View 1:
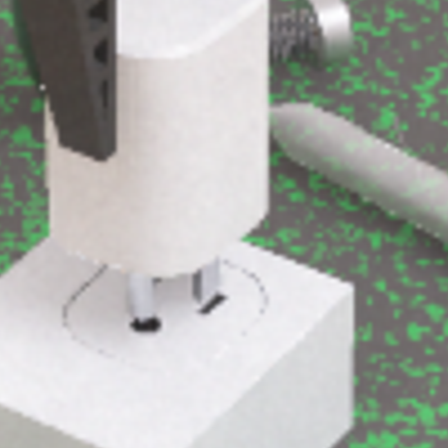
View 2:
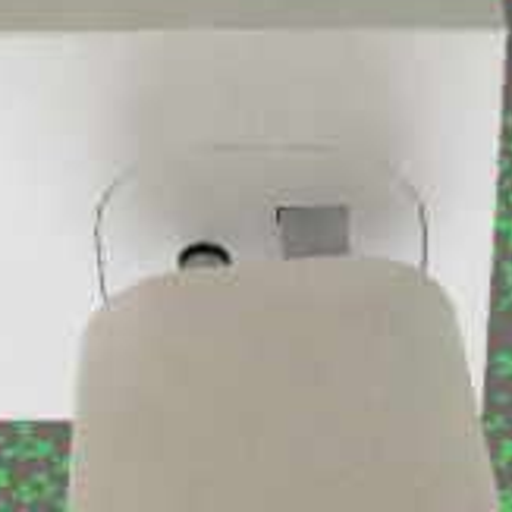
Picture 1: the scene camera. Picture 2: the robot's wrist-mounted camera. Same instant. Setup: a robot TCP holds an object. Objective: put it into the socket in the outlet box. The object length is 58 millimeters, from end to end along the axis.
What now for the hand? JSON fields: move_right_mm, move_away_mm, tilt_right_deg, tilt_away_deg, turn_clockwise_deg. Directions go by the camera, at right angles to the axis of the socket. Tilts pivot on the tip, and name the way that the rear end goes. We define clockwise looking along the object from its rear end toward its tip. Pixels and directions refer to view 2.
{"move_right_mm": 0.0, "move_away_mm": 1.0, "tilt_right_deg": -5, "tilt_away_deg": 4, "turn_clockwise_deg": 1}
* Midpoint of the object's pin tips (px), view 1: [160, 299]
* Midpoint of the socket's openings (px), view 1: [165, 307]
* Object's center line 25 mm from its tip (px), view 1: [157, 173]
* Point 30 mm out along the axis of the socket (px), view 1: [162, 167]
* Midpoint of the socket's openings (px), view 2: [262, 261]
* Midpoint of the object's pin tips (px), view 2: [262, 264]
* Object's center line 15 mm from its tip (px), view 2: [271, 381]
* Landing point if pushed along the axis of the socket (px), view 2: [262, 254]
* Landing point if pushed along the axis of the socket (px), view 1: [160, 305]
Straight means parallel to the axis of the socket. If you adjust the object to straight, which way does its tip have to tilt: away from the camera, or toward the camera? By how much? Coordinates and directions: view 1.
Away from the camera, 6.5 degrees
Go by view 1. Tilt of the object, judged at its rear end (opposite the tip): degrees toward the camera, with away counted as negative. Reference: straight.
-6.5°
